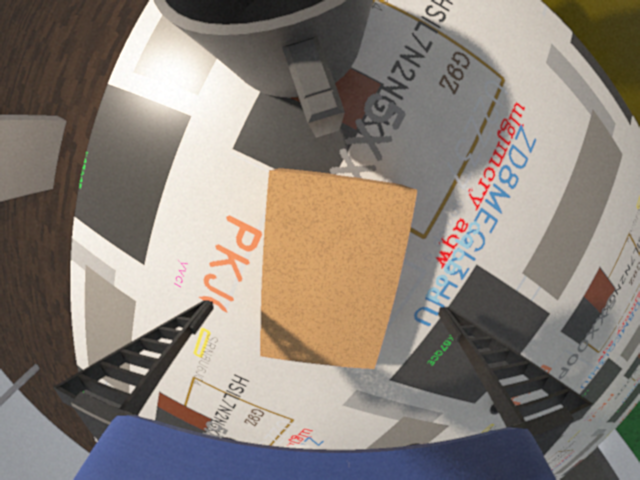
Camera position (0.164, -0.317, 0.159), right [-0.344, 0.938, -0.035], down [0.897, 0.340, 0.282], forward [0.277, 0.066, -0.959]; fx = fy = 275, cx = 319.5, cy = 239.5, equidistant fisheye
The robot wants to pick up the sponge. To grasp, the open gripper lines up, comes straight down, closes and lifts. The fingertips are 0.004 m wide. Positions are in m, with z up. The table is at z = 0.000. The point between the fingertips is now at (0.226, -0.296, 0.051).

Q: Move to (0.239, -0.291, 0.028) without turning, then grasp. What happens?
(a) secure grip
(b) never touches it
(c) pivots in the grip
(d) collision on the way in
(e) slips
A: a

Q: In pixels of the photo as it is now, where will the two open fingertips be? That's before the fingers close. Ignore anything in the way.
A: (231, 305) and (419, 310)

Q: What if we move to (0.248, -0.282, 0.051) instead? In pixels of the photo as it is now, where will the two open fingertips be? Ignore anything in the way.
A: (231, 346) and (438, 349)

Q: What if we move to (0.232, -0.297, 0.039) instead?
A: (218, 300) and (422, 306)

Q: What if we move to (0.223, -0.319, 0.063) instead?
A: (162, 291) and (406, 303)

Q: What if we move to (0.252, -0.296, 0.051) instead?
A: (206, 342) and (413, 351)

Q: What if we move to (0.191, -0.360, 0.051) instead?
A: (118, 195) and (340, 190)

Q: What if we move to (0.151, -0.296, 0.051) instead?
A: (256, 148) and (505, 164)
